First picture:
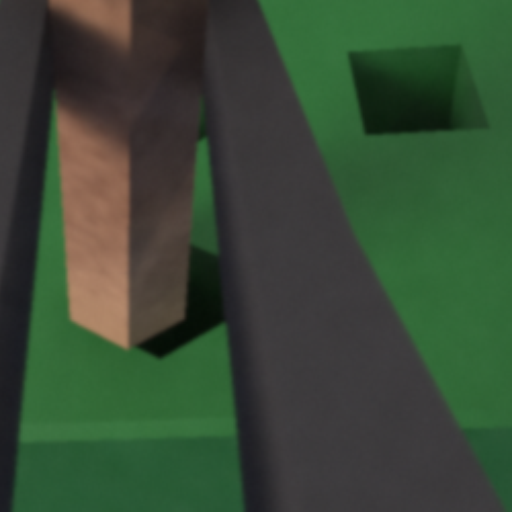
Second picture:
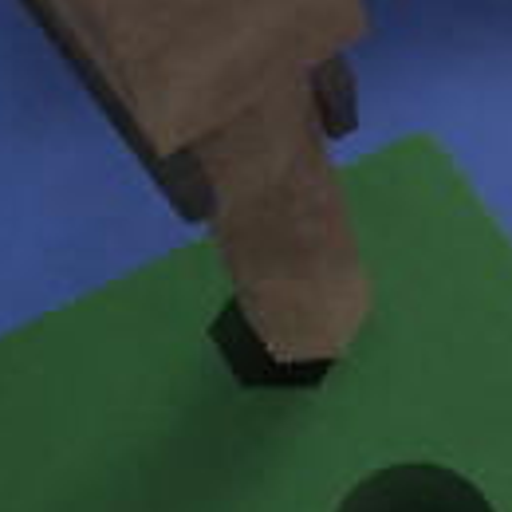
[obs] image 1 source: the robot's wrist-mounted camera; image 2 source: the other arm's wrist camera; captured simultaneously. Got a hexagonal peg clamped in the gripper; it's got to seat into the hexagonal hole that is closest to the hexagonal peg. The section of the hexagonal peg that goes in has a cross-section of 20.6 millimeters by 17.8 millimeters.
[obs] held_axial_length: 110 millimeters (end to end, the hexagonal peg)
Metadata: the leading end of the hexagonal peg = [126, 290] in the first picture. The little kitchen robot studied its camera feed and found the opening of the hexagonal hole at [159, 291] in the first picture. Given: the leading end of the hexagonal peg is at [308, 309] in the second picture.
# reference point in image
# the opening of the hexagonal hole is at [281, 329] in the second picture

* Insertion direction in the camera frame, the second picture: [0.02, 0.46, 0.89]
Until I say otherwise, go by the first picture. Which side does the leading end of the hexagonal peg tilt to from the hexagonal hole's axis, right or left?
Left
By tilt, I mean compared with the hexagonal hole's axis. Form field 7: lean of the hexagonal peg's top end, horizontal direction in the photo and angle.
Right, 6°
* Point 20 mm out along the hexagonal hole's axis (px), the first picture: [148, 215]
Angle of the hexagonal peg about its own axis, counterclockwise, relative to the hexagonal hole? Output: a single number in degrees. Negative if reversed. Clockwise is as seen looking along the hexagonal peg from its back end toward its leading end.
2
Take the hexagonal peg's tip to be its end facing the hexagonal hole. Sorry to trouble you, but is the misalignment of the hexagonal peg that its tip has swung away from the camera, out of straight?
Yes
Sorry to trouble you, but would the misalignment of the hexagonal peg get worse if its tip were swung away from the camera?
Yes
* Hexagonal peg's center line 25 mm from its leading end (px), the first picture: [127, 195]
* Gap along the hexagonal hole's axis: 1 mm
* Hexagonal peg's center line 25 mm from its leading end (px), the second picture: [281, 232]
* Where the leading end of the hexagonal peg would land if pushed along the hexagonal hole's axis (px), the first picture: [127, 294]
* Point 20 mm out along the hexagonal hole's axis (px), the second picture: [272, 265]
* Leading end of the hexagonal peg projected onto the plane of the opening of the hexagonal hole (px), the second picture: [308, 313]
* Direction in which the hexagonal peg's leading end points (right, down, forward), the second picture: [0.13, 0.43, 0.89]
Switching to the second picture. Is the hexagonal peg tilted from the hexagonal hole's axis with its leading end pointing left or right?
Right
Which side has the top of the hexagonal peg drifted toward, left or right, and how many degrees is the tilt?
Left, 7°
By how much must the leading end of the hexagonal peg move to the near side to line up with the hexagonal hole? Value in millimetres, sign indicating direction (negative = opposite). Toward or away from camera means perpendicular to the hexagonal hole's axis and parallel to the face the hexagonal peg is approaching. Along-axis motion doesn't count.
2
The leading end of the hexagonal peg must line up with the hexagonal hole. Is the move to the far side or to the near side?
Near side
